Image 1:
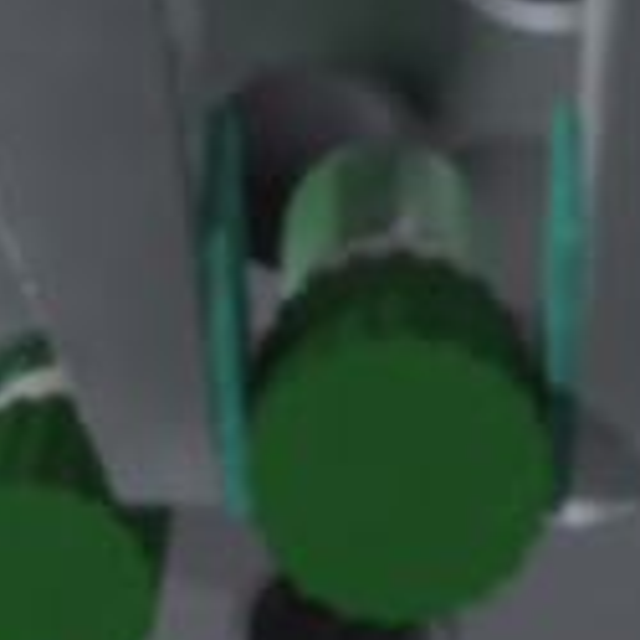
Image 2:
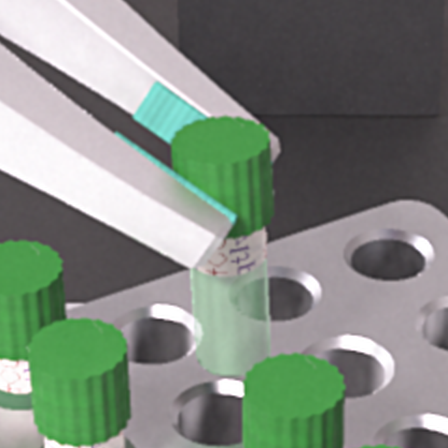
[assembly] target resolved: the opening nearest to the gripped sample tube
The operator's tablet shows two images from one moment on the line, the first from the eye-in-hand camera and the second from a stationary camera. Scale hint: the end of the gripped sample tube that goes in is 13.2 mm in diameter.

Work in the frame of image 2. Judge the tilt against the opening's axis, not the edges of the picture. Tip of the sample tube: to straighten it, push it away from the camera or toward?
Away
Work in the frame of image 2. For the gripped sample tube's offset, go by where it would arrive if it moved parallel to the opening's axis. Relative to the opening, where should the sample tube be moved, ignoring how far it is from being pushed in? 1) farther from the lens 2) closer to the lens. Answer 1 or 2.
2
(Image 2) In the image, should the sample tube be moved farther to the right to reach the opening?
No
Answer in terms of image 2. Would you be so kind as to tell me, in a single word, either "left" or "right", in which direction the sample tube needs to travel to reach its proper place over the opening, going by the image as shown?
left
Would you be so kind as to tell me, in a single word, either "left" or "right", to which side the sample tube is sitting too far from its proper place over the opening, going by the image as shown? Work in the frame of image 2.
right
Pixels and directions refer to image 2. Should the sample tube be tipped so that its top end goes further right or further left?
right
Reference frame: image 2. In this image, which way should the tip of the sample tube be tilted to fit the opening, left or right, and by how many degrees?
Left, 1.9 degrees
